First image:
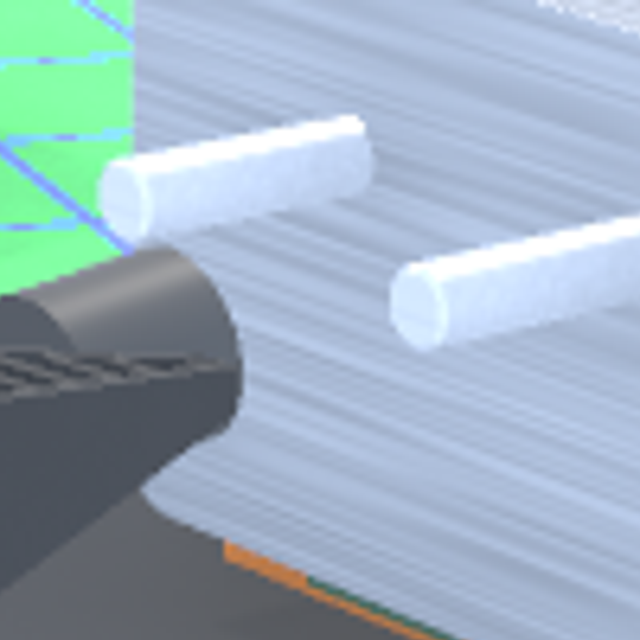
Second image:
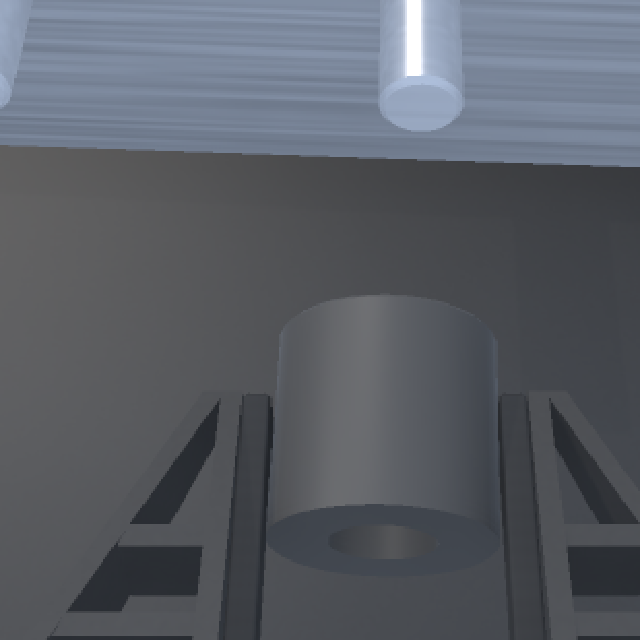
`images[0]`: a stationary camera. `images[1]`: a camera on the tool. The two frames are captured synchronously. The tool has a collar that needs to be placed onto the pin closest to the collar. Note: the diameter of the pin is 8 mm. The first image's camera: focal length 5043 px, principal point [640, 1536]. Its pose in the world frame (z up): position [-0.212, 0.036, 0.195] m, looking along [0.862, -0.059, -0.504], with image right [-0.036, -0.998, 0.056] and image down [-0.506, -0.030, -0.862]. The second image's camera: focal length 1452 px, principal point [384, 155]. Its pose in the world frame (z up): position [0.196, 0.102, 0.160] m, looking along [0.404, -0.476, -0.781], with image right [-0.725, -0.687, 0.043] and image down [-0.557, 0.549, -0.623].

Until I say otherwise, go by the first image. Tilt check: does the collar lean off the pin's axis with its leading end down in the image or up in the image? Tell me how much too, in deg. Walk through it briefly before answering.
Leading end at [180, 342]
10 mm back along its center line: [94, 373]
If it were straight, that would be at [95, 361]
The difference has a component of 11.3 px down in the image
At about 11.58 px/mm, that's 11.3 / 11.58 = 1.0 mm
Its rear end leans asin(1.0 / 10) = 6° that way, so its leading end points up in the image
=> Up, 6 deg
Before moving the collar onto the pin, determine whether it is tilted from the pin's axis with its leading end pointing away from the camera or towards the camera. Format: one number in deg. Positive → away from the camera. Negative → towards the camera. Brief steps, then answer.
Leading end at [180, 342]
10 mm back along its center line: [94, 373]
If it were straight, that would be at [95, 361]
The difference has a component of 3.5 px away from the camera
At about 6.84 px/mm, that's 3.5 / 6.84 = 0.5 mm
Its rear end leans asin(0.5 / 10) = 3° that way, so its leading end points towards the camera
=> -3
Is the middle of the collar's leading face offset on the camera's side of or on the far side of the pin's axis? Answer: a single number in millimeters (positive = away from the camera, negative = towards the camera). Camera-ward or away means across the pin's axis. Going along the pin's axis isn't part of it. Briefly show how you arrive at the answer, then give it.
The first image: leading end at [180, 342], pin at [413, 308]
The second image: leading end at [388, 342], pin at [421, 108]
Let g be the gap along the axis, d the offset away from the first image's camera, and s the offset downward in the first image
s ≈ -1.6 mm
In the first image it looks 21.2 mm out along the axis: 0.75 g + 0.66 d = 21.2
In the second image it looks -2.9 mm across the axis (right is positive): -0.95 d + 0.32 s = -2.9
Solving: g = 26.1 mm, d = 2.5 mm
=> 2.5
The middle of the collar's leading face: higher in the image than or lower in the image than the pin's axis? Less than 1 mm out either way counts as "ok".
Higher
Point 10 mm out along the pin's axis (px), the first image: [333, 326]
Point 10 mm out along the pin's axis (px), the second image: [421, 193]
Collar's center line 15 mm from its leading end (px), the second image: [383, 520]
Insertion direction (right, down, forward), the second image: [0.01, -0.78, 0.62]
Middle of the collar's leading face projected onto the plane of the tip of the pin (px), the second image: [390, 103]
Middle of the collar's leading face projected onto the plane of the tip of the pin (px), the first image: [393, 294]
